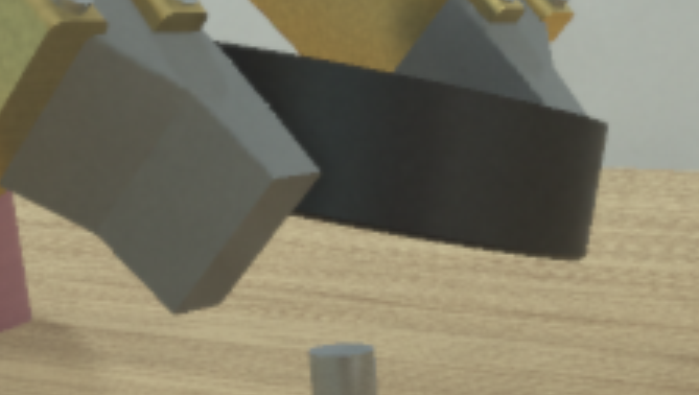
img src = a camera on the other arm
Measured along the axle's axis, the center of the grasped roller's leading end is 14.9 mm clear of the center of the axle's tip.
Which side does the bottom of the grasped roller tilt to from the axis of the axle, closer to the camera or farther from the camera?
Closer

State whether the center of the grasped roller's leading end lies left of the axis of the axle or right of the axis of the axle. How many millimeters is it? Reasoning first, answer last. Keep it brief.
Bottom at (377,222), axle at (341,349)
Gap along the axis ≈ 14.9 mm
Pushed straight on, it lands at (386,339)
Its miss has a component of 45.4 px right
Scale that way ≈ 7.89 px/mm
Offset = 45.4 / 7.89 = 5.8 mm
Answer: 5.8 mm right

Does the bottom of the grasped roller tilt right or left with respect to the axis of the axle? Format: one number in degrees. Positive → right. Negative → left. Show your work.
Bottom at (377,222)
10 mm back along its center line: (388,142)
If it were straight, that would be at (371,141)
The difference has a component of 17.2 px right
At about 8.04 px/mm, that's 17.2 / 8.04 = 2.1 mm
Its back end leans asin(2.1 / 10) = 12° that way, so its bottom points left
Answer: -12

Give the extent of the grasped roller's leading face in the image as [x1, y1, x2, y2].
[158, 183, 584, 262]

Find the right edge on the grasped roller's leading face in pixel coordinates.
(583,260)

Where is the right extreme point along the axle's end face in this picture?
(374,347)

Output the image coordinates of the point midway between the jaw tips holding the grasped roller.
(409,214)

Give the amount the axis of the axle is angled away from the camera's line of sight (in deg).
79

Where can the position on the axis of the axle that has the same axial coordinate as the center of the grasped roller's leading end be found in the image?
(331,229)
